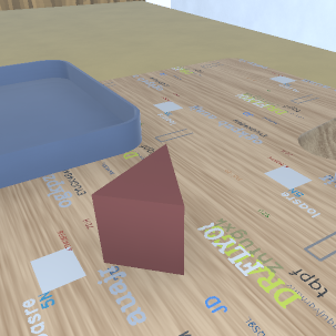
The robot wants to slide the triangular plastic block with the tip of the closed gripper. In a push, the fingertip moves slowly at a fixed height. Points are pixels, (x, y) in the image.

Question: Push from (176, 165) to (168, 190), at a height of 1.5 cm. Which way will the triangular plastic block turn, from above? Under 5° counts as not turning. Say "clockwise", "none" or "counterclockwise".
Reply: none
